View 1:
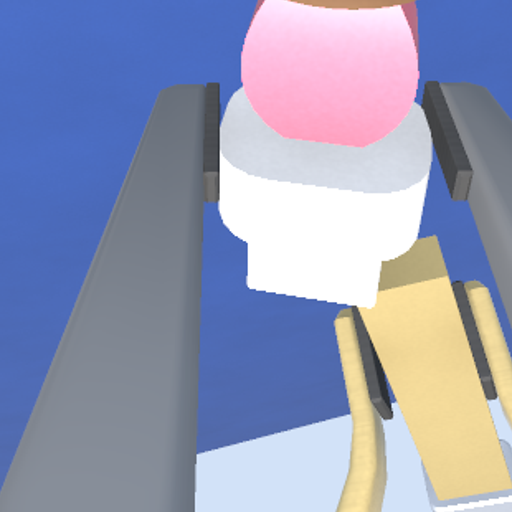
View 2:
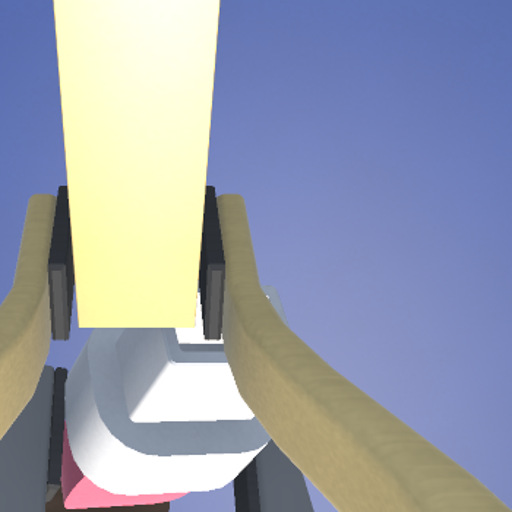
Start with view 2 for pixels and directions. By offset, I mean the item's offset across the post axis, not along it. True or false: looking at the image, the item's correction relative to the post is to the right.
False
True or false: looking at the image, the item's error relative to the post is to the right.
True
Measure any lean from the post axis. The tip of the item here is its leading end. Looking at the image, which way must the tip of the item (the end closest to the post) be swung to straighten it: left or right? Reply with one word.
left
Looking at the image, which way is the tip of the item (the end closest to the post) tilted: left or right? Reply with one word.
right
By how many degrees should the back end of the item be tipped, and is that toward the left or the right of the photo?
19°, toward the right.
